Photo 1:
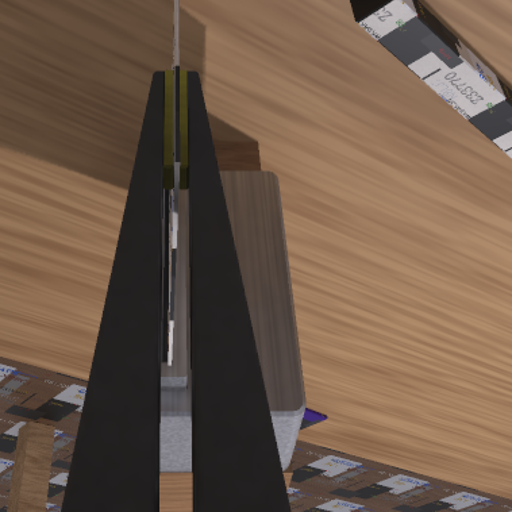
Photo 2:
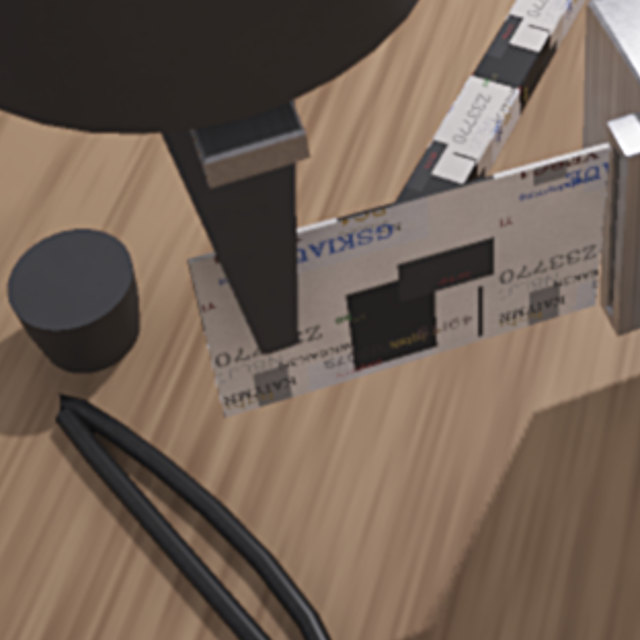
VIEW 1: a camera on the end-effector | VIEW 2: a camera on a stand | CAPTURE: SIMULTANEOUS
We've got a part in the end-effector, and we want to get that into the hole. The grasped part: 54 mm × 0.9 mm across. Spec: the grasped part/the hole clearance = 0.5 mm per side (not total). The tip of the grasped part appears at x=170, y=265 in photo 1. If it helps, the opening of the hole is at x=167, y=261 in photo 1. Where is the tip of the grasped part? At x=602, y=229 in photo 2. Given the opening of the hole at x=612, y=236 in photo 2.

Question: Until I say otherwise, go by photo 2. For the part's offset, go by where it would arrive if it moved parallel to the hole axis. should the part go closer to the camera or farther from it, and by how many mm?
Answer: farther from the camera, 1.4 mm

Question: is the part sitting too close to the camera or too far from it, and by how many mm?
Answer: too close to the camera, 1.4 mm

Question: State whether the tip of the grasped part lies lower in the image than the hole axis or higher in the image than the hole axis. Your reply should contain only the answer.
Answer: Higher

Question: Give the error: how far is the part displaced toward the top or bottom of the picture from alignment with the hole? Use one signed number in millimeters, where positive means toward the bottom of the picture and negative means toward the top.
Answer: -2.1 mm
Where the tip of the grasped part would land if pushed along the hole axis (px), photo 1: x=170, y=269
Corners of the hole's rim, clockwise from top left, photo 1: x=164, y=181, x=171, y=181, x=170, y=358, x=162, y=358
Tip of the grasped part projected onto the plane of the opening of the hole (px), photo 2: x=611, y=226

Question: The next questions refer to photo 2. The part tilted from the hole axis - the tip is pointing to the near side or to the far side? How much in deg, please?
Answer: Far side, 1 degree

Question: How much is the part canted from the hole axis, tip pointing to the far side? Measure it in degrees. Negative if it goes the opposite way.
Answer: +1
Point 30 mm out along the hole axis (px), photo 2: x=482, y=279
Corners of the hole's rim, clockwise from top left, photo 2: x=614, y=150, x=618, y=156, x=610, y=312, x=607, y=305
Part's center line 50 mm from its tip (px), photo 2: x=378, y=294
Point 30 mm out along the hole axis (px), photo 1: x=166, y=198
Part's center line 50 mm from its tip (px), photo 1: x=173, y=157
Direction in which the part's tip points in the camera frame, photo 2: [0.94, -0.25, 0.24]

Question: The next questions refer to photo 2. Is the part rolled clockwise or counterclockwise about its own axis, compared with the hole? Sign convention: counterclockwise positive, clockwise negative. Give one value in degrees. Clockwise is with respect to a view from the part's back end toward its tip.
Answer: 0
